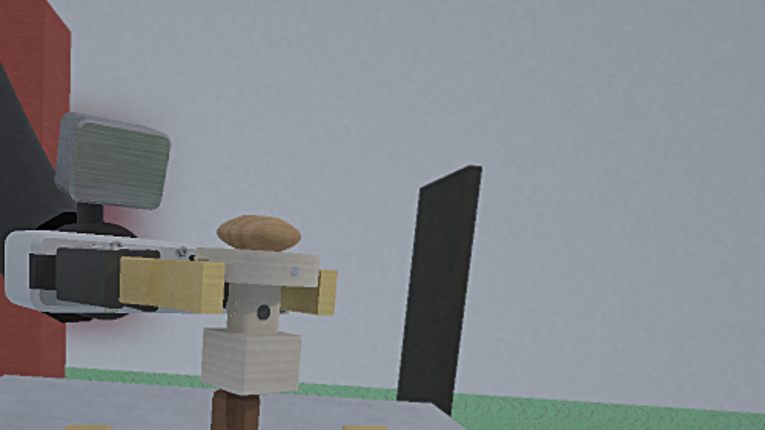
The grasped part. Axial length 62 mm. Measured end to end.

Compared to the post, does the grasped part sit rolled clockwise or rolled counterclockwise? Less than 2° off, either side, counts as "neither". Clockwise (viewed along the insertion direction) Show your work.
Across its bottom, its midline runs from (218, 388) to (277, 384)
Matched to the post, that would run from (222, 389) to (273, 383)
So it's rolled about 9° clockwise
So: clockwise
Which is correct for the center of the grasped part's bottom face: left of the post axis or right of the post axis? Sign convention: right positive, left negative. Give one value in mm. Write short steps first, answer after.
Bottom at (248, 386), post at (236, 390)
Gap along the axis ≈ 2.9 mm
Pushed straight on, it lands at (248, 394)
Its miss has a component of 11.5 px right
Scale that way ≈ 2.64 px/mm
Offset = 11.5 / 2.64 = 4.4 mm
So: 4.4
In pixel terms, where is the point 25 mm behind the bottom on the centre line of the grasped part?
(253, 319)
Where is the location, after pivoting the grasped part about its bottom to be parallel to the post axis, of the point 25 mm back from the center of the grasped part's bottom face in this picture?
(253, 319)
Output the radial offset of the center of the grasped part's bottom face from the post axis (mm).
6.6
